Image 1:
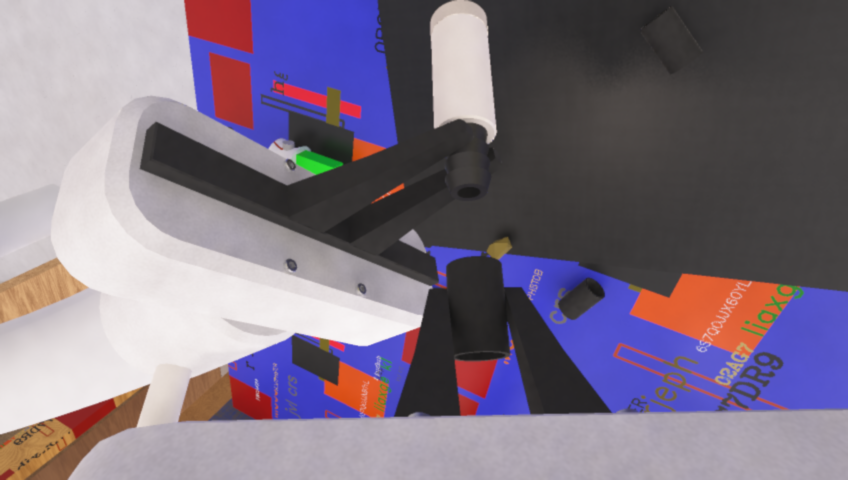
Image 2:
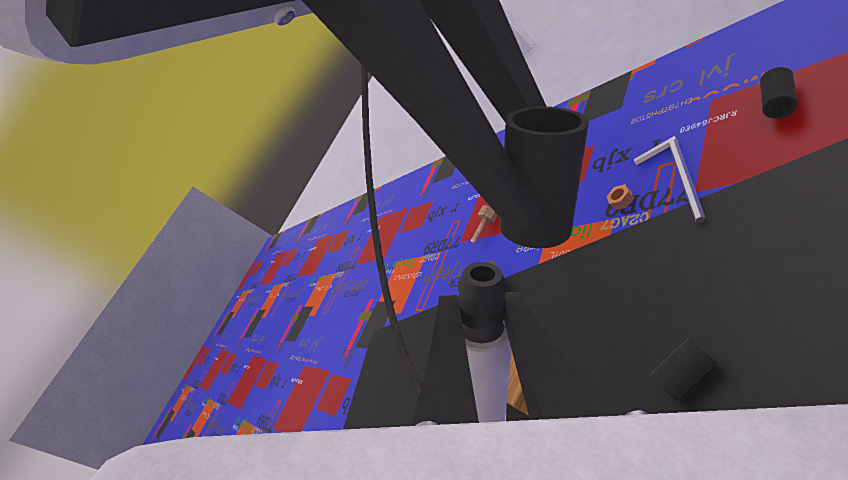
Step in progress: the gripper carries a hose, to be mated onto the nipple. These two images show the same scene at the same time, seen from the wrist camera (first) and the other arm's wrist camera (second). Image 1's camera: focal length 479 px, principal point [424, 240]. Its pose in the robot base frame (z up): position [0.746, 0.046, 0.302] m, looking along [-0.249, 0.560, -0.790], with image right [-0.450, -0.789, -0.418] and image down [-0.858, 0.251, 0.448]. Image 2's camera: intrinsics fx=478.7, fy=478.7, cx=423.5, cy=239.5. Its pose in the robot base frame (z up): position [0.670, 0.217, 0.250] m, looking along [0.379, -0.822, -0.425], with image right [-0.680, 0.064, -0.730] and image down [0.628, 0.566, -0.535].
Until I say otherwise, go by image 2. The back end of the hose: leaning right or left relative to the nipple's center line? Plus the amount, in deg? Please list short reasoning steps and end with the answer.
Leading end at [535, 228]
20 mm back along its center line: [542, 154]
If it were straight, that would be at [543, 154]
The difference has a component of 0.1 px left
At about 4.56 px/mm, that's 0.1 / 4.56 = 0.0 mm
Its back end leans asin(0.0 / 20) = 0° that way
=> 0°
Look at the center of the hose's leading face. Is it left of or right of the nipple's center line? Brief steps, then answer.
Leading end at [535, 228], nipple at [482, 273]
Gap along the axis ≈ 18.7 mm
Pushed straight on, it lands at [528, 286]
Its miss has a component of 47.1 px right
Scale that way ≈ 3.67 px/mm
Offset = 47.1 / 3.67 = 12.8 mm
=> Right
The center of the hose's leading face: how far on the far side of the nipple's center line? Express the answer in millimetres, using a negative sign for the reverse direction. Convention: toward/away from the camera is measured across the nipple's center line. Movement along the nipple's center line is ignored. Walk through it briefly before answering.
Image 2: leading end at [535, 228], nipple at [482, 273]
Image 1: leading end at [473, 265], nipple at [468, 192]
Let g be the gap along the axis, d the offset away from image 2's camera, and s the offset to the right in image 2
s ≈ 12.8 mm
In image 2 it looks 11.7 mm out along the axis: 0.78 g + 0.62 d - 0.04 s = 11.7
In image 1 it looks 0.1 mm across the axis (right is positive): 0.96 d + 0.3 s = 0.1
Solving: g = 18.8 mm, d = -3.9 mm
=> -3.9
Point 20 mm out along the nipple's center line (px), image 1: [472, 254]
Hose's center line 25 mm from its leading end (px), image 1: [479, 346]
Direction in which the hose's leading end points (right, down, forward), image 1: [-0.03, -0.92, 0.39]
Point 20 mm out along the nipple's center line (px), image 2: [484, 213]
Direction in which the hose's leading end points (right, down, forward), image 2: [0.04, 0.83, 0.56]
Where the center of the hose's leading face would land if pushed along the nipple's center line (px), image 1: [470, 212]
